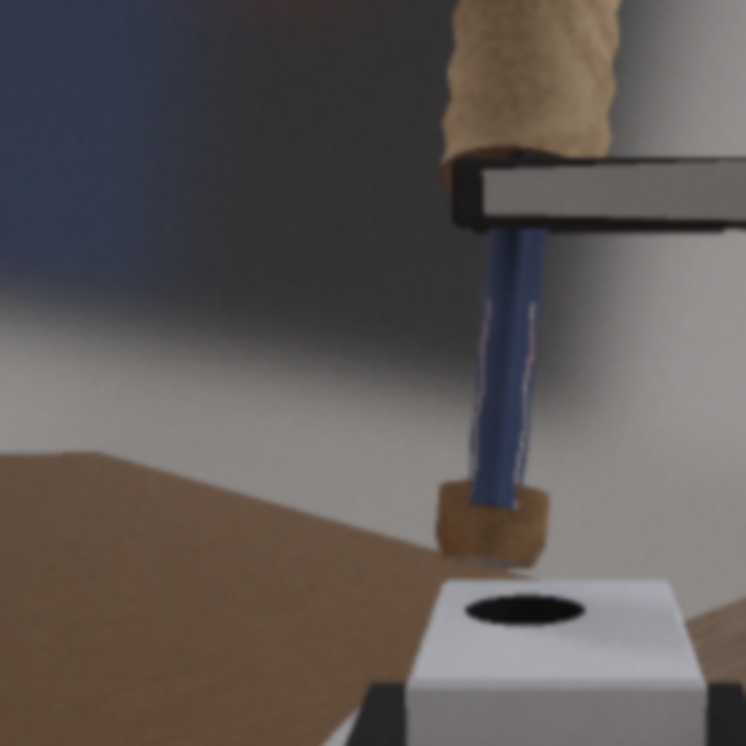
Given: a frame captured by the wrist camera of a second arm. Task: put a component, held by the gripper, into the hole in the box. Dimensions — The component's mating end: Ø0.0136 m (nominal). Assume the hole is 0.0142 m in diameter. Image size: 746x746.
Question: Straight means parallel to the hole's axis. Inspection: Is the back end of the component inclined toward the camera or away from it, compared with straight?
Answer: The back end is inclined 20° away from the camera.
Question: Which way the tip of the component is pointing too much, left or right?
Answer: It points too much to the left.
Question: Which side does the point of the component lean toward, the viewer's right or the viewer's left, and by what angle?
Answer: The viewer's left, 6°
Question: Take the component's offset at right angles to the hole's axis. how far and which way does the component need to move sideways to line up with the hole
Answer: 4.4 mm right
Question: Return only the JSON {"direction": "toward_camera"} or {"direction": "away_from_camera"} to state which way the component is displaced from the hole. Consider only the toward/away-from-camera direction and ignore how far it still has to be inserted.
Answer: {"direction": "away_from_camera"}
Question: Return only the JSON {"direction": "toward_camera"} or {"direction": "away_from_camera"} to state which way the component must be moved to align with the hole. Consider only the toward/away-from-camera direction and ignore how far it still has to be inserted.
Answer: {"direction": "toward_camera"}
